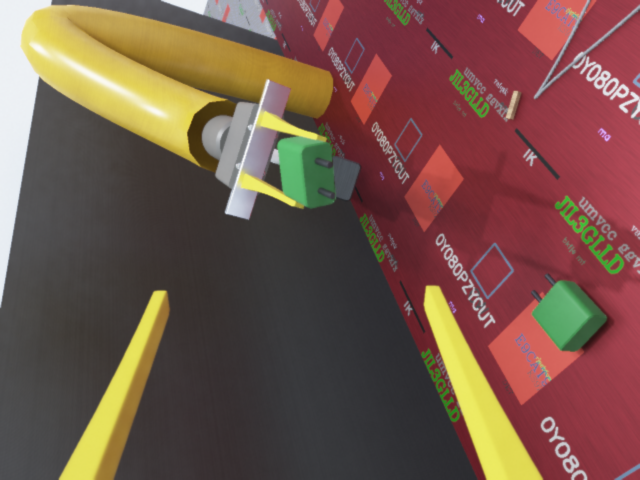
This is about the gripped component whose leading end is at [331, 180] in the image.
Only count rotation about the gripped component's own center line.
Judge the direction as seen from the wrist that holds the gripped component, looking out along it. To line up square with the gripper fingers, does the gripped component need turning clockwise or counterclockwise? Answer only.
Counterclockwise

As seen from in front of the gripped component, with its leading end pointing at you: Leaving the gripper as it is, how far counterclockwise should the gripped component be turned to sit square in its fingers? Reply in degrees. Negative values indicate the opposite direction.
-27
